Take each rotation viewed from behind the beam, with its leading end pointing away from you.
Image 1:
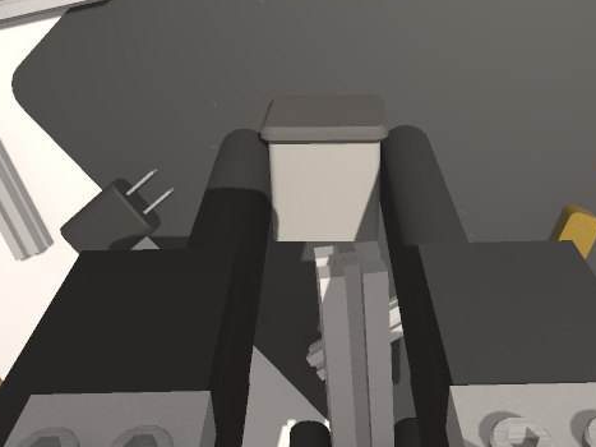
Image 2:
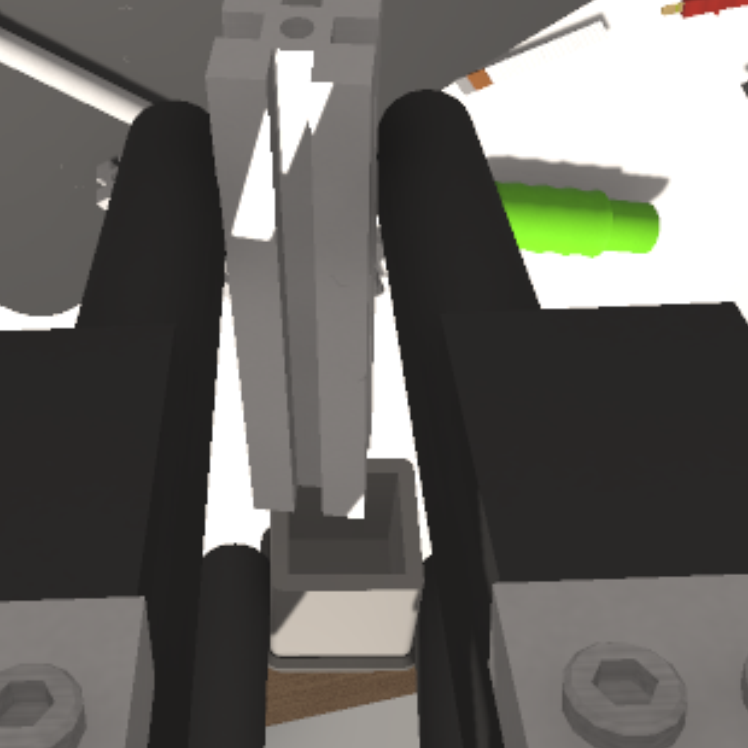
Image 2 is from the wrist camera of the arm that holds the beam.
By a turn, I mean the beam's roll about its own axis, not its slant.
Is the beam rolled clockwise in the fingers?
Yes

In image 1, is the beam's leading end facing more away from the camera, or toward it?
Toward
